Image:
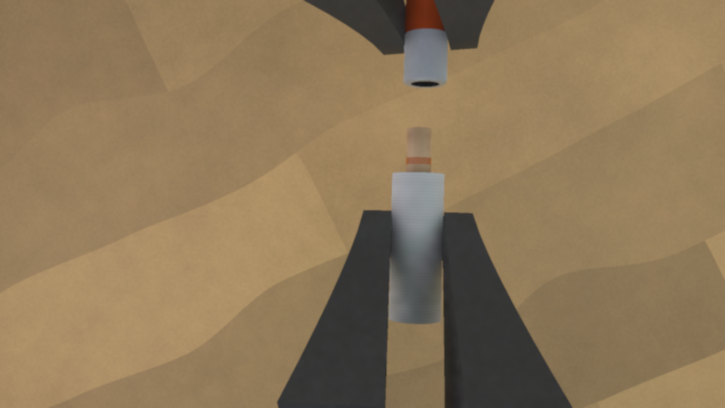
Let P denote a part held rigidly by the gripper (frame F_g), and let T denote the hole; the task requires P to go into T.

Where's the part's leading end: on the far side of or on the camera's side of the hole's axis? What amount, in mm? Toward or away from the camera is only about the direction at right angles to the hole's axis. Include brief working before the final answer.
Tip at [419, 128], hole at [425, 84]
Gap along the axis ≈ 9.5 mm
Pushed straight in, it lands at [420, 81]
Its miss has a component of 2.8 px towards the camera
Scale that way ≈ 1.04 px/mm
Offset = 2.8 / 1.04 = 2.7 mm
Answer: 2.7 mm to the camera's side
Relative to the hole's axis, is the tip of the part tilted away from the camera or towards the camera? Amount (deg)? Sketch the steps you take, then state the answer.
If it were straight, the part would be seen about 82° from end-on
It's seen about 82° from end-on
Its back end leans 82 - 82 = 0°
Answer: 0°
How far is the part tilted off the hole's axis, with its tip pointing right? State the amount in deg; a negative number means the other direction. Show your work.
Tip at [419, 128]
30 mm back along its center line: [415, 279]
If it were straight, that would be at [415, 279]
The difference has a component of 0.6 px right
At about 5.05 px/mm, that's 0.6 / 5.05 = 0.1 mm
Its back end leans asin(0.1 / 30) = 0° that way
Answer: 0
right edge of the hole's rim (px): [439, 84]
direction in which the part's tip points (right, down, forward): [0.02, -1.00, 0.01]
